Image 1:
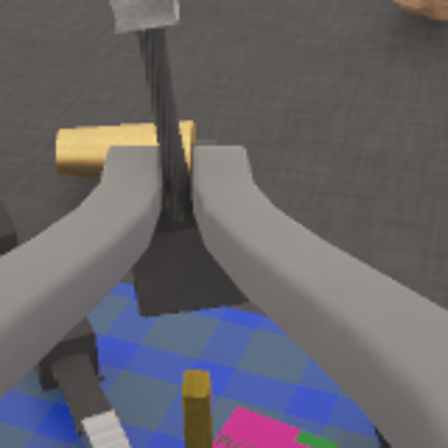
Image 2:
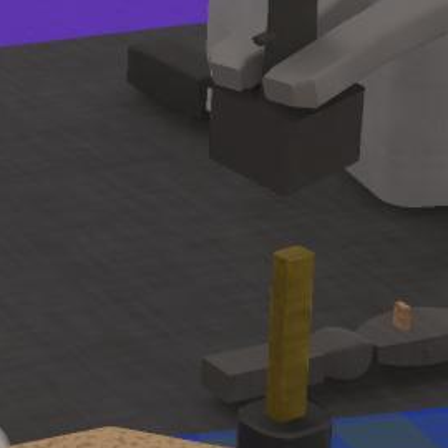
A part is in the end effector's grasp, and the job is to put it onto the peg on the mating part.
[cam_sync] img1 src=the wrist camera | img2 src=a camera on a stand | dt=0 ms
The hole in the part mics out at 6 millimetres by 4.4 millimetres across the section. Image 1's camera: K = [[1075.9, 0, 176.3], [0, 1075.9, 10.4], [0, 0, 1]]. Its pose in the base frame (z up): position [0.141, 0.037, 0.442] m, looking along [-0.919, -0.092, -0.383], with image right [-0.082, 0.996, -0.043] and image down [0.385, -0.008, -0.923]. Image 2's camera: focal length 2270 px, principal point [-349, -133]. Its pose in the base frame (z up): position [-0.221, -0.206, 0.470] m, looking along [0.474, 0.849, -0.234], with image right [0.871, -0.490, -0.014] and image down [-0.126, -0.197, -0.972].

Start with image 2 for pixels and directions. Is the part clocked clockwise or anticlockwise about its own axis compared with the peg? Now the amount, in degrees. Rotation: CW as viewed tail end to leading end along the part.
5° anticlockwise
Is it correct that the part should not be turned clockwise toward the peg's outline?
No
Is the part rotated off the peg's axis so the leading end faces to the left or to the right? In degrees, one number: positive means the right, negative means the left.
0
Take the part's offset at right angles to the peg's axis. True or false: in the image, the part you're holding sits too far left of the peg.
True
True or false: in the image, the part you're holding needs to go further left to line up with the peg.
False
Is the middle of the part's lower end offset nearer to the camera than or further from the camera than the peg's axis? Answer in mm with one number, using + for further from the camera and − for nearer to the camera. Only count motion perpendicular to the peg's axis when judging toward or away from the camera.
-2.2
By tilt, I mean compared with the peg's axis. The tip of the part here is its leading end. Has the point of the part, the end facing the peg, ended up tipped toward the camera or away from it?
Away from it
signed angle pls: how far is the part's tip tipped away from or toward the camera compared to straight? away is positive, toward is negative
+10°
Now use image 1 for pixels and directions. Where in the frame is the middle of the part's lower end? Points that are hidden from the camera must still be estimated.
[194, 280]
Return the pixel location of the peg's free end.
[196, 383]
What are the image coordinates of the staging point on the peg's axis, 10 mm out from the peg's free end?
[193, 327]
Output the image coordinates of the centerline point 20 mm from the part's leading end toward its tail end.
[171, 151]
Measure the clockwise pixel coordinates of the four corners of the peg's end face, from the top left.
[184, 369], [210, 370], [208, 397], [181, 396]
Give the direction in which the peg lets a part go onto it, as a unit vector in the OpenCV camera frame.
[0.04, 0.92, 0.38]
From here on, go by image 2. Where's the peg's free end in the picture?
[294, 253]
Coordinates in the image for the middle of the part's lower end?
[283, 159]
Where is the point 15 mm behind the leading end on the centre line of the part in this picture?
[289, 69]
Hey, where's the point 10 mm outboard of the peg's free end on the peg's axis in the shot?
[297, 190]
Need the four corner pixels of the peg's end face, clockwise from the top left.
[271, 252], [298, 245], [317, 254], [290, 261]
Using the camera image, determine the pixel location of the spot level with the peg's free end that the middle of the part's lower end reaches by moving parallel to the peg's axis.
[277, 257]
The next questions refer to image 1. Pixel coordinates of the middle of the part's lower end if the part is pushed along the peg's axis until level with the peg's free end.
[198, 368]
